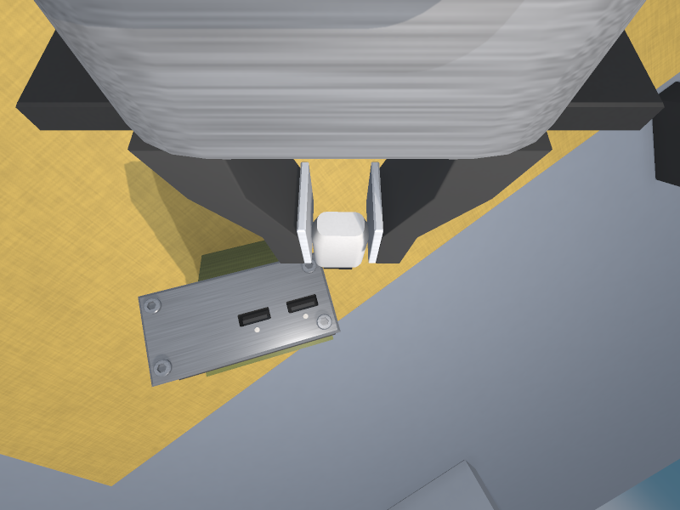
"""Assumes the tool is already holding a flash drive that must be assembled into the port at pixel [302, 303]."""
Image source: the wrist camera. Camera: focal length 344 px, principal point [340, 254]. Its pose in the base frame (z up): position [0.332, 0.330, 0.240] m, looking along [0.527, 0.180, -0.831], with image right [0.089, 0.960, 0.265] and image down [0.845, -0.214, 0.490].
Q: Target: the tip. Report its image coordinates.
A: [337, 264]
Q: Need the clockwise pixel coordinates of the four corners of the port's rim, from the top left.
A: [285, 301], [315, 293], [318, 305], [288, 313]
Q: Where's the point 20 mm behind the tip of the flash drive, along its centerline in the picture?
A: [339, 248]
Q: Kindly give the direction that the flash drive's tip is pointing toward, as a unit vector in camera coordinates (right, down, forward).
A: [-0.03, 0.31, 0.95]
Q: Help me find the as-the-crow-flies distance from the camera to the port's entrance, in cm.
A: 14.2 cm
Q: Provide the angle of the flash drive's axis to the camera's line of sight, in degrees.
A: 17 deg
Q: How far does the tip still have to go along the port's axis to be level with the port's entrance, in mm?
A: Unclear when looking along the axis: roughly 0 to 4 mm. A side view would settle it.
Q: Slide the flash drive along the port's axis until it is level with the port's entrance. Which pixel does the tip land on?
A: [337, 264]
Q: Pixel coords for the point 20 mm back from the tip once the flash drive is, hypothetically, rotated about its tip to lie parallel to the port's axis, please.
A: [342, 252]
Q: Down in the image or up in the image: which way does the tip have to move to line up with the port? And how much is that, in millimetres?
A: Down, 17 mm
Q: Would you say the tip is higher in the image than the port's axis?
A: Yes
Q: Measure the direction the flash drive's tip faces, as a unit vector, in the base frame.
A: [0.76, 0.08, -0.64]
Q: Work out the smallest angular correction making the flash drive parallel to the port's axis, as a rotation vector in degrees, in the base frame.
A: [-2, 5, -2]
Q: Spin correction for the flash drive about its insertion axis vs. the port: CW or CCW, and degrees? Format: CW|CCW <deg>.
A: CCW 16
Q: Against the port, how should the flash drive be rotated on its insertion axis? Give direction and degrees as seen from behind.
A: Anticlockwise 16°
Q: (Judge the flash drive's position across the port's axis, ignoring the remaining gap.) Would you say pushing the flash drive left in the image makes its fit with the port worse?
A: No
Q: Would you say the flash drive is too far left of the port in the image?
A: No
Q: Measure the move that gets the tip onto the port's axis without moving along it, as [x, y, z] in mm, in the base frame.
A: [9.1, -18.1, 8.5]
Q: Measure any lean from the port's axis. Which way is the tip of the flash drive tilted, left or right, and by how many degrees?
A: Right, 4 degrees
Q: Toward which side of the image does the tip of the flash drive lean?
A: Right
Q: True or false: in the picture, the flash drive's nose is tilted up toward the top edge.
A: False
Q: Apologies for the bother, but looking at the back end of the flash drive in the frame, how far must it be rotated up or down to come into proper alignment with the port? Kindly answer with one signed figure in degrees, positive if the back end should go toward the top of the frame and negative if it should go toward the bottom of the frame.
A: -4°
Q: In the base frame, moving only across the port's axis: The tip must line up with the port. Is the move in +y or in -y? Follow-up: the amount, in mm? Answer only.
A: -y, 18 mm
